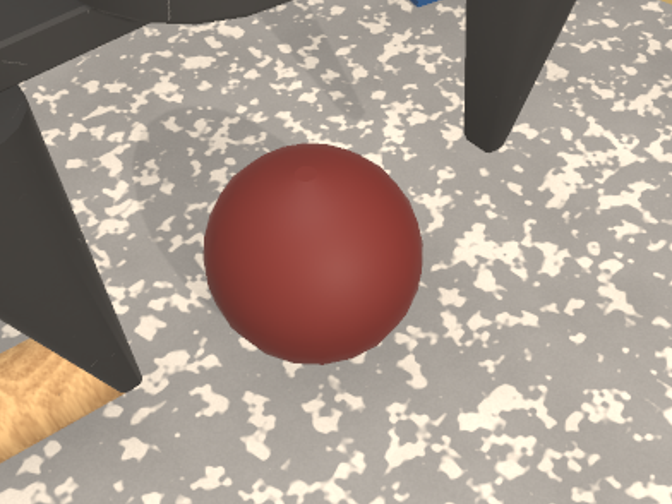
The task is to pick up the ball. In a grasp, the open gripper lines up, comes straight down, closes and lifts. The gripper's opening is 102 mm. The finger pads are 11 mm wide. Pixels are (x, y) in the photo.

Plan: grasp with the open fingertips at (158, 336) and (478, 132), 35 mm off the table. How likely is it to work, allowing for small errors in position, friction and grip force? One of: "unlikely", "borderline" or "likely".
borderline
